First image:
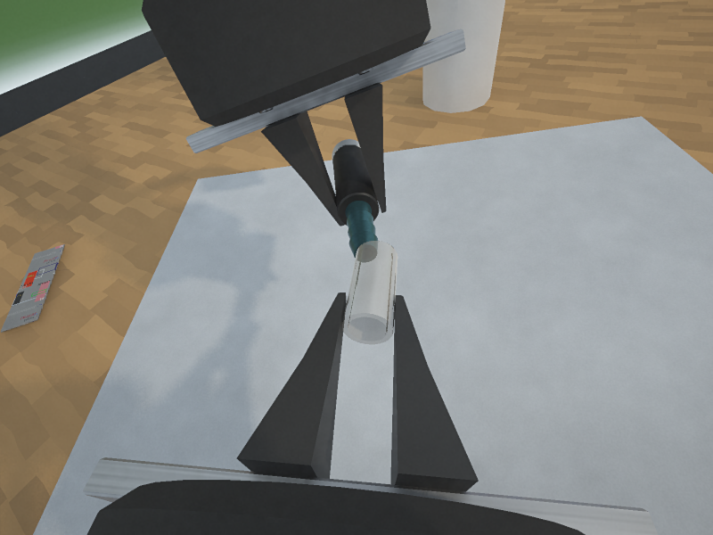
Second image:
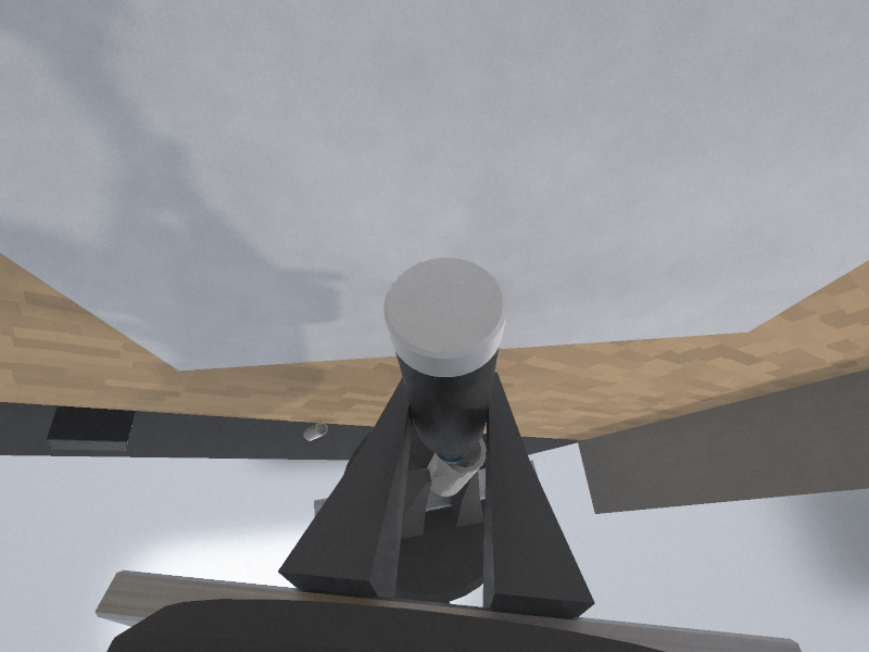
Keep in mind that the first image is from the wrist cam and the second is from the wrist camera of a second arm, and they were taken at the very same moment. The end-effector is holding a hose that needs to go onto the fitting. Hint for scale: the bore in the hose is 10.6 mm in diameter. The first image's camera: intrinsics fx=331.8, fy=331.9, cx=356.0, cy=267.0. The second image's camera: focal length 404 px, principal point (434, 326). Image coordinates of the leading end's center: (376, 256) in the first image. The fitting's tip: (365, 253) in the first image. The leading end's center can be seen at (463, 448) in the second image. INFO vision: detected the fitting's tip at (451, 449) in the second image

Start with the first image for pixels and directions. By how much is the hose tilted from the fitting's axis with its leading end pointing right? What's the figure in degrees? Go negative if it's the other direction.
+12
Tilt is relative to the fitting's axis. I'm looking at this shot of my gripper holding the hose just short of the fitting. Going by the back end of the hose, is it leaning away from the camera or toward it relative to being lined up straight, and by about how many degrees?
Toward the camera, 2°
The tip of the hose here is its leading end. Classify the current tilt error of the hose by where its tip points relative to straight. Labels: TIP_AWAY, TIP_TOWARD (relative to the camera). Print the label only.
TIP_AWAY
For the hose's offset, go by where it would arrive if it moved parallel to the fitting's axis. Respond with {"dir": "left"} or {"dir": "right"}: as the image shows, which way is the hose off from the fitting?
{"dir": "right"}
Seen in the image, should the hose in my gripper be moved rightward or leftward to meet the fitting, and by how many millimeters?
Leftward, 4 mm
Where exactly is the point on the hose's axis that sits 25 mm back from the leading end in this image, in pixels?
(369, 316)
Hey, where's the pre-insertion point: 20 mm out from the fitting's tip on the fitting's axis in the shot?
(373, 299)
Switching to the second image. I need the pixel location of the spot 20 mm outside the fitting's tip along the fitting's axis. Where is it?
(452, 465)
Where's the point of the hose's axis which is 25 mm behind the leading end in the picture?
(447, 472)
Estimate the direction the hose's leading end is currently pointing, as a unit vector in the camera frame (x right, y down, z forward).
[0.16, -0.57, -0.81]
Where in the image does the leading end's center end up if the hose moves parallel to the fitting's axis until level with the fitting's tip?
(463, 447)
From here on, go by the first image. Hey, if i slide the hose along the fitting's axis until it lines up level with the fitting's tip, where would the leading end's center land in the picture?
(376, 252)
